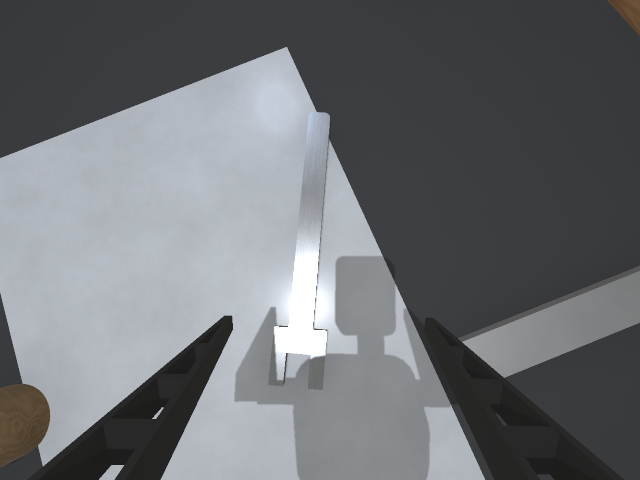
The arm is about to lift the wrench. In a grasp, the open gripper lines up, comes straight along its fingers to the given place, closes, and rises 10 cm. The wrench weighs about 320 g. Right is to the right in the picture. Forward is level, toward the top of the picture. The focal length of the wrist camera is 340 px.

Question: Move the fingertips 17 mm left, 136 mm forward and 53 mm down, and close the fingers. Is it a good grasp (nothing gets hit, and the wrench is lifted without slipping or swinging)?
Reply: No

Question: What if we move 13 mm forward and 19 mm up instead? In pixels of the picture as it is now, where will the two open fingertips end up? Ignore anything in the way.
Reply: [220, 291] and [436, 293]

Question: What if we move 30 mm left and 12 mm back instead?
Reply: [164, 349] and [357, 352]

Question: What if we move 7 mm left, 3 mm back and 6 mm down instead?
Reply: [219, 327] and [404, 329]

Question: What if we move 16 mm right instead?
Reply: [268, 322] and [461, 324]

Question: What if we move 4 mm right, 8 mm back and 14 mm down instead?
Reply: [247, 338] and [425, 340]

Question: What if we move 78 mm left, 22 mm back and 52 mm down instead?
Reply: [124, 353] and [267, 355]

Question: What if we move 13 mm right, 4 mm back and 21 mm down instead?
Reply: [270, 327] and [440, 329]

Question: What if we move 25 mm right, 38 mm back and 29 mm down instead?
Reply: [294, 394] and [463, 397]
